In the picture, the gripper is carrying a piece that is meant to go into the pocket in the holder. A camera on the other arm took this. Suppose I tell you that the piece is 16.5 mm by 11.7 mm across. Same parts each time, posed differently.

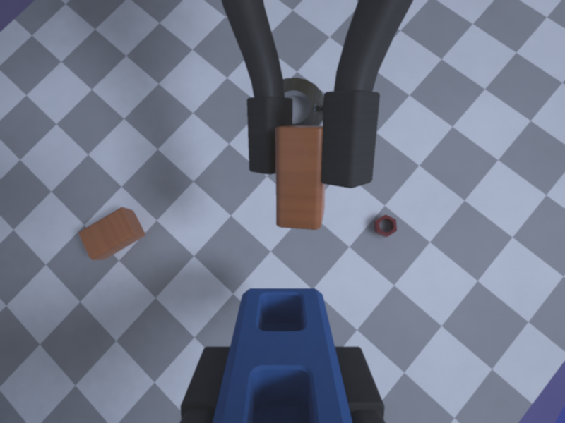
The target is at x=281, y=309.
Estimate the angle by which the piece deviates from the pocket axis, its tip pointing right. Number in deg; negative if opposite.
0.0
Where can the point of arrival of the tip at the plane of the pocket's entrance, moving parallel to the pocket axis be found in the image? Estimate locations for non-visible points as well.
x=299, y=306

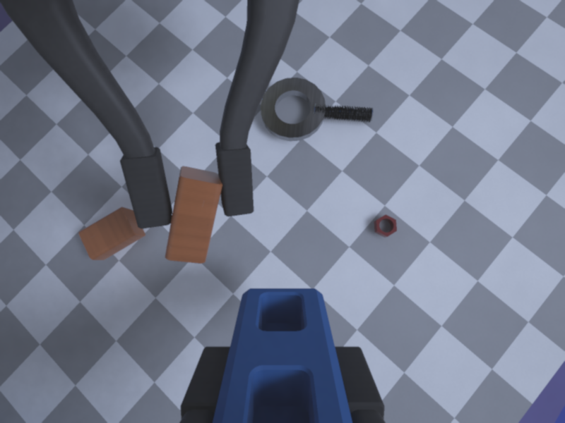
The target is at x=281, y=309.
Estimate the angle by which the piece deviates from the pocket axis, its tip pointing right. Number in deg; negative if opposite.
-15.2
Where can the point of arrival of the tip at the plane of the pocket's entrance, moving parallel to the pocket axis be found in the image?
x=190, y=292
